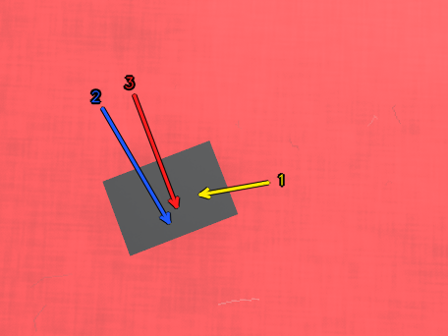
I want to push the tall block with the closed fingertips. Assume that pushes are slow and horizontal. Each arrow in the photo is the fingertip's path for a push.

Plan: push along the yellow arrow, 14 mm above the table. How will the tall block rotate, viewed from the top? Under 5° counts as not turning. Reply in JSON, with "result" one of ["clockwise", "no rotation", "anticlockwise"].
{"result": "no rotation"}

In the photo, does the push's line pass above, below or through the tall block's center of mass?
Through it

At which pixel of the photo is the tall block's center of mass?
(177, 198)

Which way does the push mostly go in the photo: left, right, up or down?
left

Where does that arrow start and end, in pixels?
From (268, 182) to (200, 194)
